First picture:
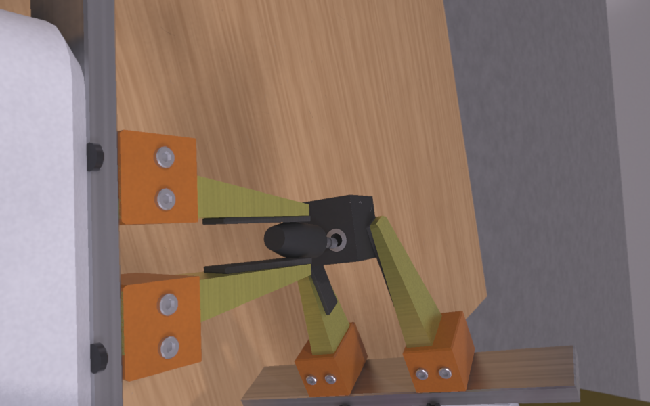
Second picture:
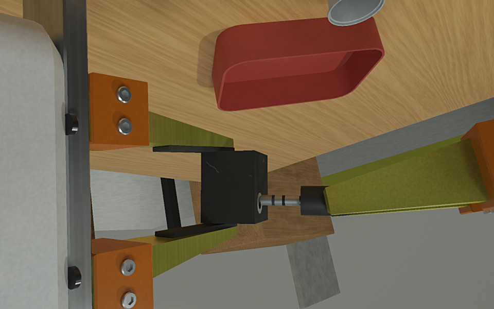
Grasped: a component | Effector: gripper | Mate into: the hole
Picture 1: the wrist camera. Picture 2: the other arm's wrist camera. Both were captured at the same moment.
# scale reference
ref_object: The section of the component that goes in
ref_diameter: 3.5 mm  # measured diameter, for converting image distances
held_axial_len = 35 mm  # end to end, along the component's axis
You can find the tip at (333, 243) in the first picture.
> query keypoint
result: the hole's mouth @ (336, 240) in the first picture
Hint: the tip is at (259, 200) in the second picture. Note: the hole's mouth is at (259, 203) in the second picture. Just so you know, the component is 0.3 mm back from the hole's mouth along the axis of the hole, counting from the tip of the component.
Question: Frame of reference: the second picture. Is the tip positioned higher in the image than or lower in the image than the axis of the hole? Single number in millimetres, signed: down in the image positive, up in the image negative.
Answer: -1.0
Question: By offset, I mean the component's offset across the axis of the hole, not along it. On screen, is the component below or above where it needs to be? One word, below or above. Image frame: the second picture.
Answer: above
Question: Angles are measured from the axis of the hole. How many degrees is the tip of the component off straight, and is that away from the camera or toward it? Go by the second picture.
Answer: 5°, toward the camera
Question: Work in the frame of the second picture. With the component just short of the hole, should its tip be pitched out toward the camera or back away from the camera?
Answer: Back away from the camera
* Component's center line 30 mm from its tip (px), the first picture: (283, 239)
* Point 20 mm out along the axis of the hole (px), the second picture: (318, 203)
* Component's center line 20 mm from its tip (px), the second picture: (319, 200)
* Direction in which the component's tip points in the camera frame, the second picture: [-0.99, 0.01, 0.17]
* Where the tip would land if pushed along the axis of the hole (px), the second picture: (259, 200)
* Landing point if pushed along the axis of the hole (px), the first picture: (333, 243)
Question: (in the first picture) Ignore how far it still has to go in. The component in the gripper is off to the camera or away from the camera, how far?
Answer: Away from the camera, 1.0 mm.
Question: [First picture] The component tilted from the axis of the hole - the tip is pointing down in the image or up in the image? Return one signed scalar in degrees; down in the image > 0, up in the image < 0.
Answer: 5
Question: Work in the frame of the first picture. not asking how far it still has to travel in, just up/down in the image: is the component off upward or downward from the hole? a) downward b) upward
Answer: a
